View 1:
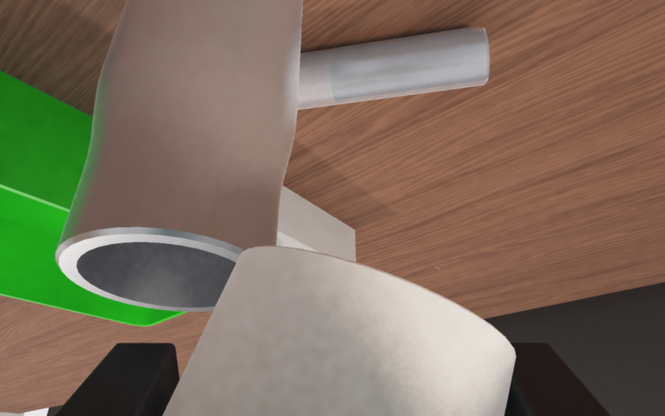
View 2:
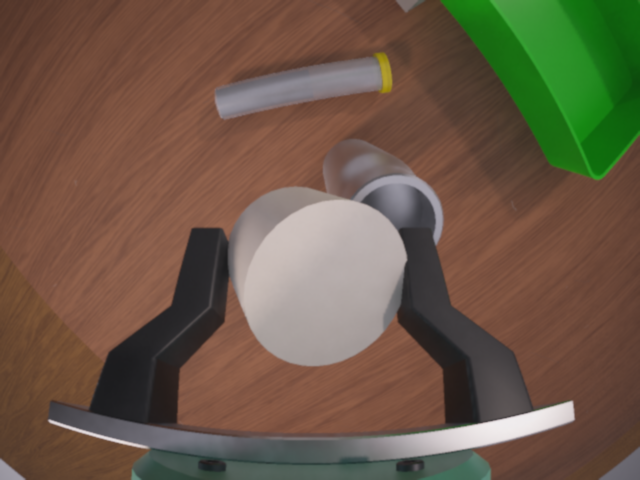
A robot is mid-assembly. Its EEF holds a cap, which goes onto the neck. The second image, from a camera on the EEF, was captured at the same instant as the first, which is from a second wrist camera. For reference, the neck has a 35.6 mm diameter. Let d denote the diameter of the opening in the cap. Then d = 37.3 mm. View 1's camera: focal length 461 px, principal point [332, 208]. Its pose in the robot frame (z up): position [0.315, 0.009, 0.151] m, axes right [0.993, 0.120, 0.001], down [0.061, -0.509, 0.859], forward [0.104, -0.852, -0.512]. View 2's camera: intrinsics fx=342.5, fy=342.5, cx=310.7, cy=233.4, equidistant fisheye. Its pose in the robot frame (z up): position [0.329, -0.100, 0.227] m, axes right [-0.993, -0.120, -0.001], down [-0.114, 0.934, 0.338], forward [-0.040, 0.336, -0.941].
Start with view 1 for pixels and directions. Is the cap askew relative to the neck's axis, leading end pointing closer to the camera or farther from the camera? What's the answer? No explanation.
closer
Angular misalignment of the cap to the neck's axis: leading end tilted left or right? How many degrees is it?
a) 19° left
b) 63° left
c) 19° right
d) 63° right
c
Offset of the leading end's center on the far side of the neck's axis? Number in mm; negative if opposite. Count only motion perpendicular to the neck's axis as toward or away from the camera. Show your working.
View 1: leading end at [368, 311], neck at [170, 280]
View 2: leading end at [293, 254], neck at [395, 226]
Let g be the gap along the axis, d the offset away from view 1's camera, and s the offset to the right in view 1
s ≈ 32.0 mm
In view 1 it looks 0.9 mm out along the axis: 0.94 g + 0.35 d - 0.07 s = 0.9
In view 2 it looks -11.2 mm out along the axis: 0.39 g - 0.63 d - 0.67 s = -11.2
Solving: g = 7.6 mm, d = -11.5 mm
=> -11.5
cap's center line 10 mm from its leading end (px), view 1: [346, 377]
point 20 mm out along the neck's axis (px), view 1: [146, 405]
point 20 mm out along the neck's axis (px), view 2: [411, 248]
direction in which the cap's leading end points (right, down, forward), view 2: [-0.35, -0.22, 0.91]
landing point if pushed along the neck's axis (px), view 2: [294, 244]
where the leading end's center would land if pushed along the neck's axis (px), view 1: [366, 264]
